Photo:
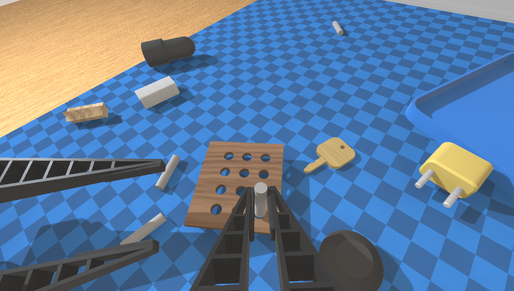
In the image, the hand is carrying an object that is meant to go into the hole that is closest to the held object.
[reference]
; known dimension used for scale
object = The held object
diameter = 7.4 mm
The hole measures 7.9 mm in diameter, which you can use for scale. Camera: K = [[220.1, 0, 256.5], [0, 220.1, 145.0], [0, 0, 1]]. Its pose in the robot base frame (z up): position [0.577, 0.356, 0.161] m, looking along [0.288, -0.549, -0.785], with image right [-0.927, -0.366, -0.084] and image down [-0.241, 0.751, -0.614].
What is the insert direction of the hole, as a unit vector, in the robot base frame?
[0.00, 0.00, -1.00]
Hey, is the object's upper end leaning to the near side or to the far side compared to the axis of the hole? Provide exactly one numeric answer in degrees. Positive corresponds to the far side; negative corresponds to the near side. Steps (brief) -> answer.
Leading end at (260, 212)
30 mm back along its center line: (260, 189)
If it were straight, that would be at (256, 192)
The difference has a component of 2.6 px to the far side
At about 1.6 px/mm, that's 2.6 / 1.6 = 1.6 mm
Its upper end leans asin(1.6 / 30) = 3° that way, so its leading end points to the near side
=> 3
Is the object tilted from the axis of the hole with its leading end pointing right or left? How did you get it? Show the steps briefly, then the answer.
Leading end at (260, 212)
30 mm back along its center line: (260, 189)
If it were straight, that would be at (256, 192)
The difference has a component of 5.2 px right
At about 1.76 px/mm, that's 5.2 / 1.76 = 3.0 mm
Its upper end leans asin(3.0 / 30) = 6° that way, so its leading end points left
=> left
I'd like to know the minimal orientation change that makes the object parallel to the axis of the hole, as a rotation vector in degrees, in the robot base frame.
[-6, 3, 0]
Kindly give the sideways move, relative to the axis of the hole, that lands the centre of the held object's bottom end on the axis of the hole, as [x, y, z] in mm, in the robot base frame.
[0.7, -0.2, 0.0]
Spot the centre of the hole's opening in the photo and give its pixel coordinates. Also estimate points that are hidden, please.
(259, 212)
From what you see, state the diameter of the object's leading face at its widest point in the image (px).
11
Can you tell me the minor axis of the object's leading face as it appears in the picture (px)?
10
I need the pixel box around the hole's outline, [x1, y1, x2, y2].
[253, 207, 265, 218]
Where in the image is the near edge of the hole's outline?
(260, 218)
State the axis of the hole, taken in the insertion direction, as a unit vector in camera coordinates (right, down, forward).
[0.08, 0.61, 0.78]
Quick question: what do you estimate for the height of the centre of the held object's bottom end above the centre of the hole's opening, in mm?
2.2
